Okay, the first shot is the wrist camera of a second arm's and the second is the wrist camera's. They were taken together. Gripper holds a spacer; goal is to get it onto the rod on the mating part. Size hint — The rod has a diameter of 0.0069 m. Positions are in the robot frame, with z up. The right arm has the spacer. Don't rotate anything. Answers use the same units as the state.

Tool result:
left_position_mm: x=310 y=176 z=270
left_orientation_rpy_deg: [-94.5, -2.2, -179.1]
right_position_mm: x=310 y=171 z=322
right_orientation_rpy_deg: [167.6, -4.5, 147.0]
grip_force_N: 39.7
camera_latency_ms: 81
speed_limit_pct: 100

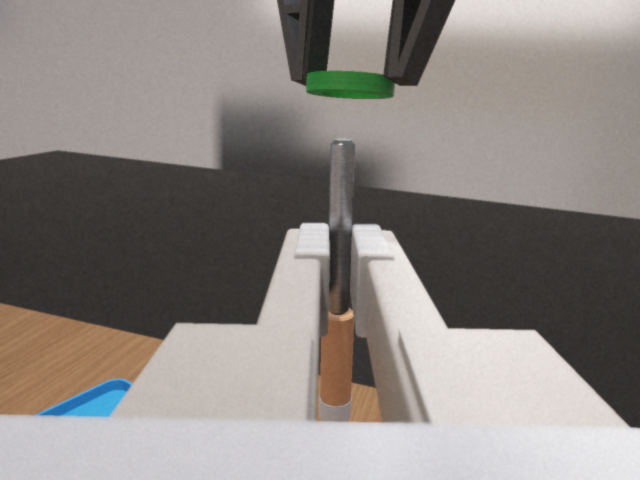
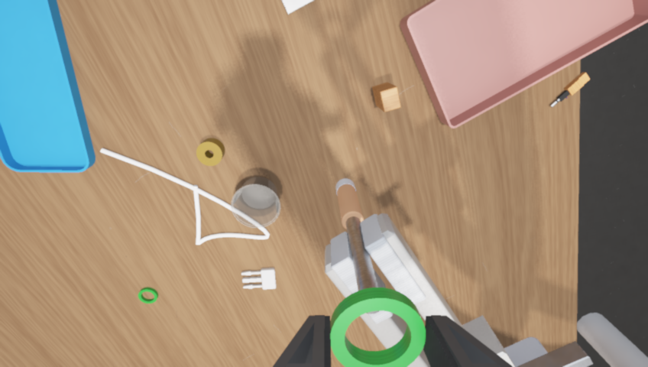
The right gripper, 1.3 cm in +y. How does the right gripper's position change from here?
x=0 y=13 z=0
